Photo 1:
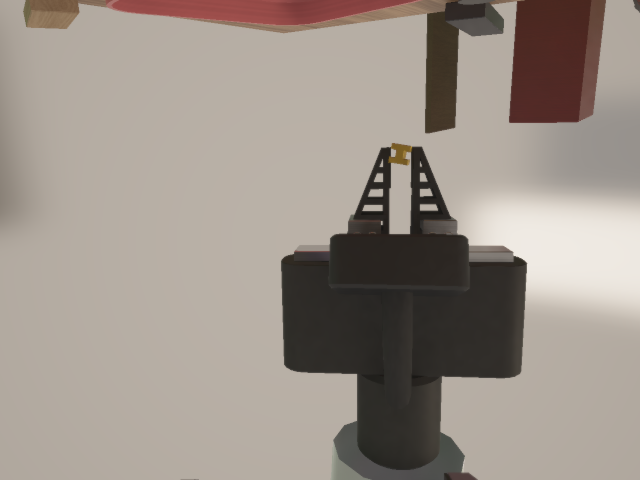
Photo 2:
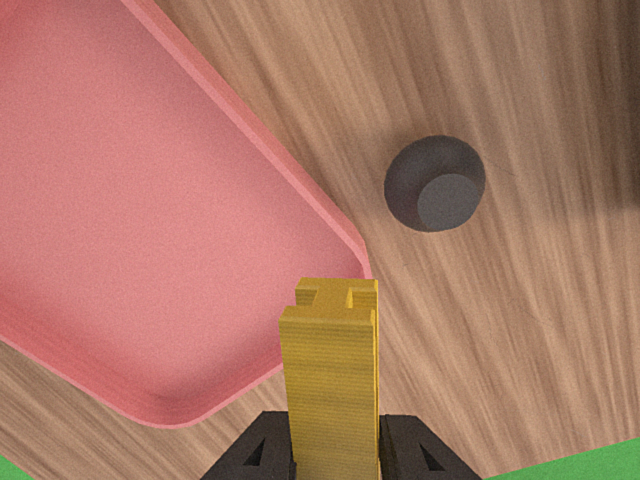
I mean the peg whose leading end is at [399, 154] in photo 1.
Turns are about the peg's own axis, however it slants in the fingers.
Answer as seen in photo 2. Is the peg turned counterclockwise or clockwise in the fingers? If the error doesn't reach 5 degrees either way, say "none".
clockwise

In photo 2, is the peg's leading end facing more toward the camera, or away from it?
toward

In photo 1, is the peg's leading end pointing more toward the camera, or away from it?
toward

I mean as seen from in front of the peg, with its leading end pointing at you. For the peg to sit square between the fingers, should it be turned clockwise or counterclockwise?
counterclockwise
